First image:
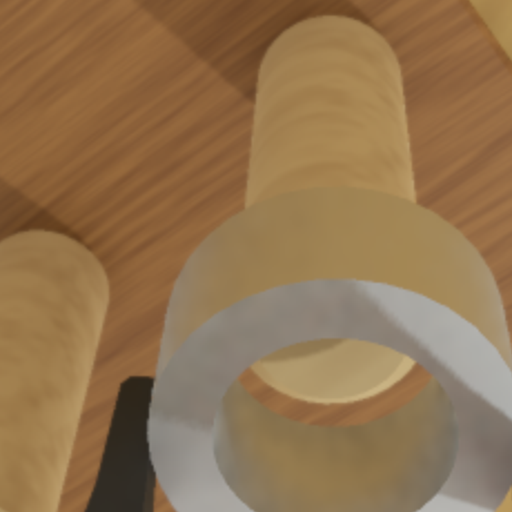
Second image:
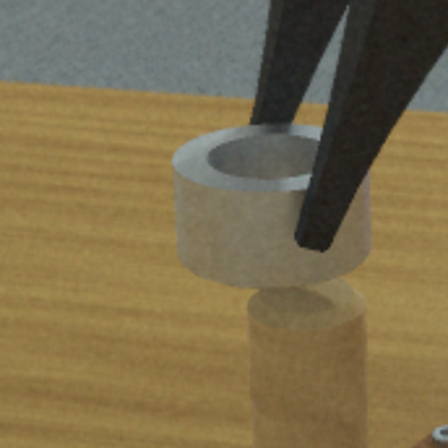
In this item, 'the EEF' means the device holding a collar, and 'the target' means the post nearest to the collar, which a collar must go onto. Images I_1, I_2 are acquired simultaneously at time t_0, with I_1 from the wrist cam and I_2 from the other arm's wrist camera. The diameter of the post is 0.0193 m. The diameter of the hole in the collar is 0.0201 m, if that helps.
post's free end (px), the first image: (331, 334)
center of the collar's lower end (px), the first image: (334, 337)
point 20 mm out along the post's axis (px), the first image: (331, 459)
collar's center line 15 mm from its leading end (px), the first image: (335, 436)
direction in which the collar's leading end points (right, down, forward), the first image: [0.04, -0.58, 0.82]
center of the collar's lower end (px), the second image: (274, 249)
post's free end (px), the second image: (306, 292)
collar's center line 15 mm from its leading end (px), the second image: (271, 160)
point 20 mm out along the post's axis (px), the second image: (303, 176)
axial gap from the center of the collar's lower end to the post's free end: 8.3 mm
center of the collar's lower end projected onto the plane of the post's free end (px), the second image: (276, 296)
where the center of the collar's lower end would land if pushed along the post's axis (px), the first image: (333, 291)

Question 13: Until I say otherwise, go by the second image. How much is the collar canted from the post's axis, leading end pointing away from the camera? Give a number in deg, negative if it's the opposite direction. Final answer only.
0.0

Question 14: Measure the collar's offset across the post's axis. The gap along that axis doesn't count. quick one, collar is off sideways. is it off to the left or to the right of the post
to the left

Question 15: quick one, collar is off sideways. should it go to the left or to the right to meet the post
to the right
